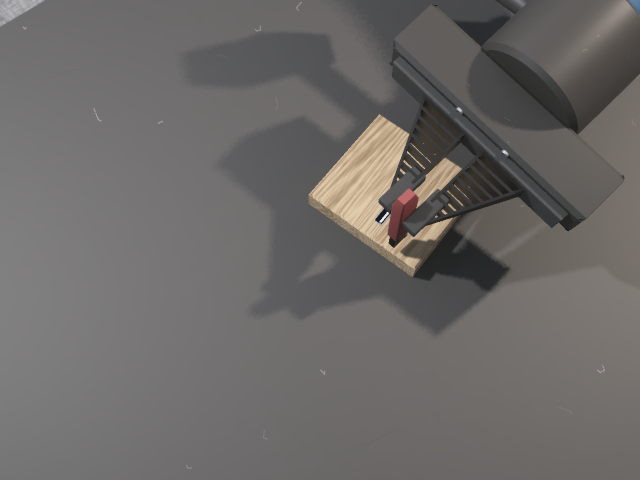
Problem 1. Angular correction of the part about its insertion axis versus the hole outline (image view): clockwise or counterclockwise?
counterclockwise
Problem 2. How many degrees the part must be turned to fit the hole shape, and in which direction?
7° counterclockwise
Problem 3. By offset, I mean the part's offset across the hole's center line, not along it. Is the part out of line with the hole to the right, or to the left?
right
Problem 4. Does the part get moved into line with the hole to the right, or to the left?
left
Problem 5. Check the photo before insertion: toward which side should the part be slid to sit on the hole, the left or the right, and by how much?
The left, 12 mm
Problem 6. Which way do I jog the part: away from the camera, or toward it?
away
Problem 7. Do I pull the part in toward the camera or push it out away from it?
Push it out away from the camera, 17 mm.
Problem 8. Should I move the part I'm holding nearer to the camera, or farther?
I should move it farther.
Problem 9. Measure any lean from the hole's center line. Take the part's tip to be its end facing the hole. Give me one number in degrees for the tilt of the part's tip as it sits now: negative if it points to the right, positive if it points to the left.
-2°
